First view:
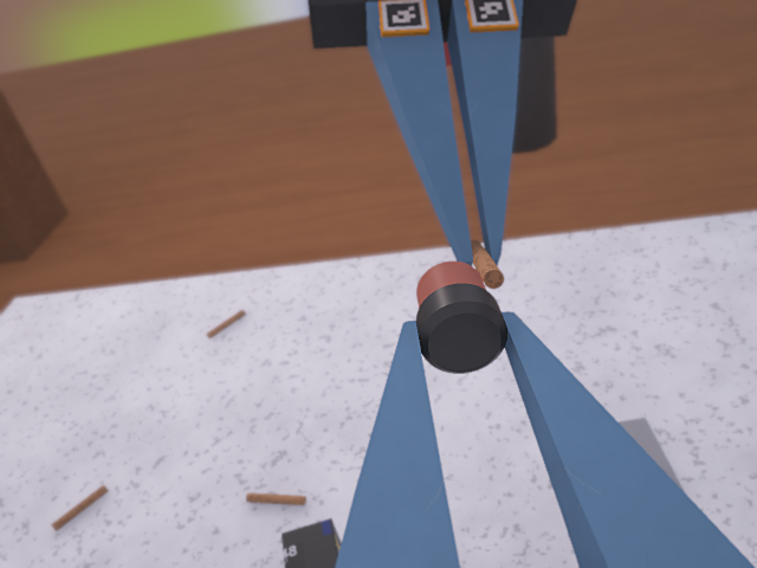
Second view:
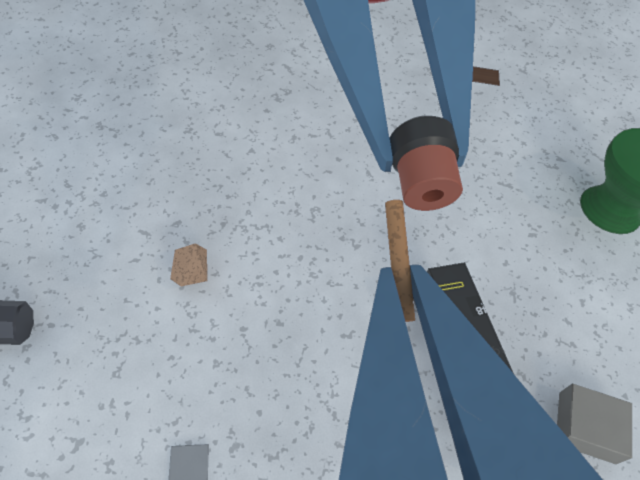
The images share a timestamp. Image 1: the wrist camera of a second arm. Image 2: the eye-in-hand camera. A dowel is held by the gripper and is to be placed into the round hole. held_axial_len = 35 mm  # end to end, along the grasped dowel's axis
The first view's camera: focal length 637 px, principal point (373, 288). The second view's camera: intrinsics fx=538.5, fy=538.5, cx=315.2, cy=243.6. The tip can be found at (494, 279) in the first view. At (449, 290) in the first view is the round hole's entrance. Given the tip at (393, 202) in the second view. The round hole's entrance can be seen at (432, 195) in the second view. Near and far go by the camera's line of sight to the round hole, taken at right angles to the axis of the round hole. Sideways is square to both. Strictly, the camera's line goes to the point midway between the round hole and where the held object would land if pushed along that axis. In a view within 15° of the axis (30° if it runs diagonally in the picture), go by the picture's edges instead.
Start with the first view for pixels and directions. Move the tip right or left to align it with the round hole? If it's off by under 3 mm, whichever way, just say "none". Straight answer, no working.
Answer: Left
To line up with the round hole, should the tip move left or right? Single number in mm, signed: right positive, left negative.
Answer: -11.9
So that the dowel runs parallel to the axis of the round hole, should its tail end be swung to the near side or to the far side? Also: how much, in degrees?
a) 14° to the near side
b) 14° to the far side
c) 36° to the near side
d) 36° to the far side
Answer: a
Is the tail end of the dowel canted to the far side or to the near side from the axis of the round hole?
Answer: Far side
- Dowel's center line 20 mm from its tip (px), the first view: (481, 260)
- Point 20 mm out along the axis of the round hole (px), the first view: (439, 254)
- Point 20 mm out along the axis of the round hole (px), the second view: (444, 255)
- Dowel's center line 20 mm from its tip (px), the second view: (400, 268)
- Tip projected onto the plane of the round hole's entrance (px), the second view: (393, 197)
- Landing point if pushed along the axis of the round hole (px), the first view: (495, 282)
